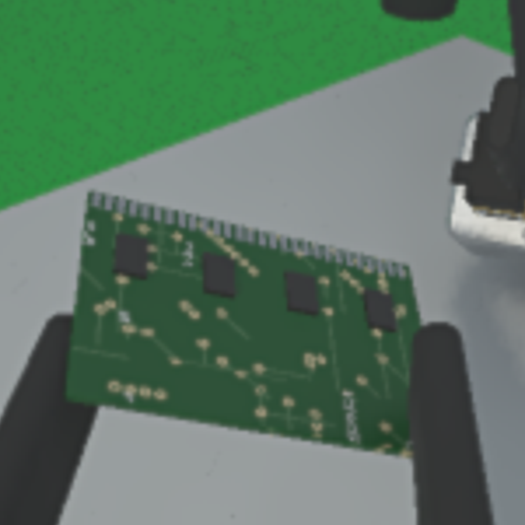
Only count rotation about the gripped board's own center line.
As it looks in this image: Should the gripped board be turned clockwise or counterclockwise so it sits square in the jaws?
counterclockwise

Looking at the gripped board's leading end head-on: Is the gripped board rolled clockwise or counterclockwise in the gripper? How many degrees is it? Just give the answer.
counterclockwise, 21.1°

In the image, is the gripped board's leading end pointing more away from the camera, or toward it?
away
